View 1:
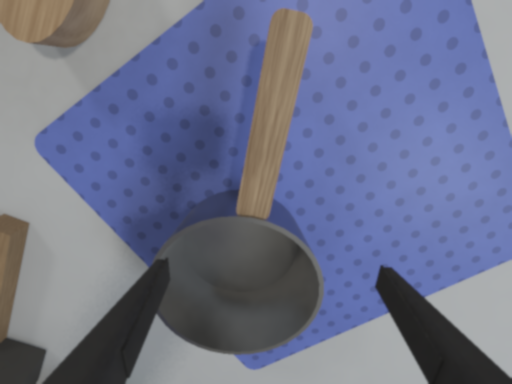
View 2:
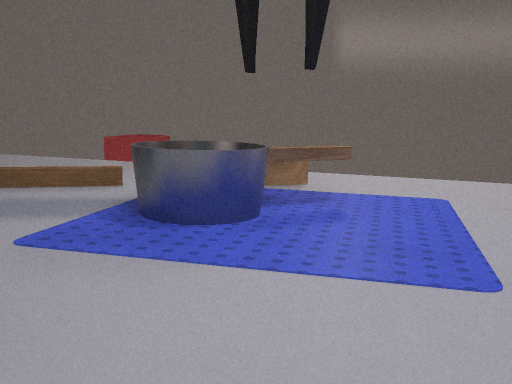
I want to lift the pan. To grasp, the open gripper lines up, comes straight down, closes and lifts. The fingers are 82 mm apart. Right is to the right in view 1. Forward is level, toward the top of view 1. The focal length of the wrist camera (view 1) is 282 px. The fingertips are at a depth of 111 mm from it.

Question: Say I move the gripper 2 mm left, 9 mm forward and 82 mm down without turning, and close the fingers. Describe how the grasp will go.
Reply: It swings in the fingers, since they grip too far from its center of mass.

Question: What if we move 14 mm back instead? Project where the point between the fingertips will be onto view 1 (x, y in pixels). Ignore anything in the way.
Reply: (273, 300)

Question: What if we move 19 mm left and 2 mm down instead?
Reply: (227, 267)

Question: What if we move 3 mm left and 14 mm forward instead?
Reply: (266, 243)

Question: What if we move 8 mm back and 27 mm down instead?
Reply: (270, 250)

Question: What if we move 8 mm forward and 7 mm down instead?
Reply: (273, 245)

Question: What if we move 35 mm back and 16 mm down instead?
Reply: (270, 307)

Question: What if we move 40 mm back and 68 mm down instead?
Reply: (266, 253)

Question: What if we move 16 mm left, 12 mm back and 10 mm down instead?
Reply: (236, 278)
